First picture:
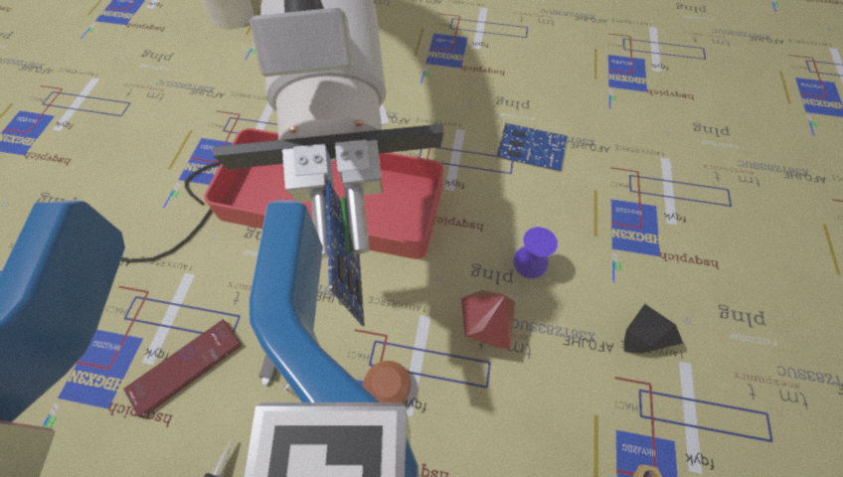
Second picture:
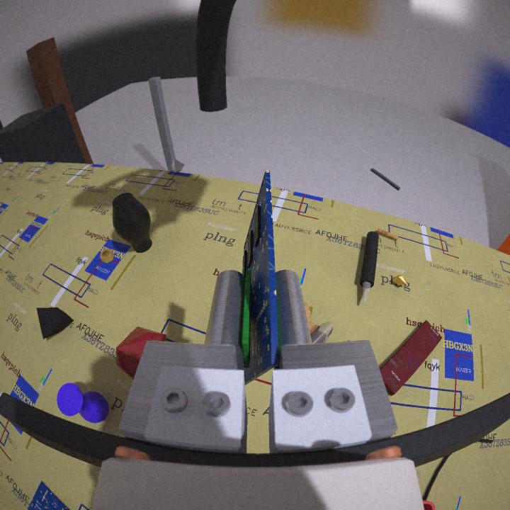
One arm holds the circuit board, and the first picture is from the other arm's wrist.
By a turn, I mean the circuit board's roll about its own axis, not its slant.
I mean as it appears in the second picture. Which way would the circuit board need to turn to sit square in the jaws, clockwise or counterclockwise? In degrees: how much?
counterclockwise, 12 deg
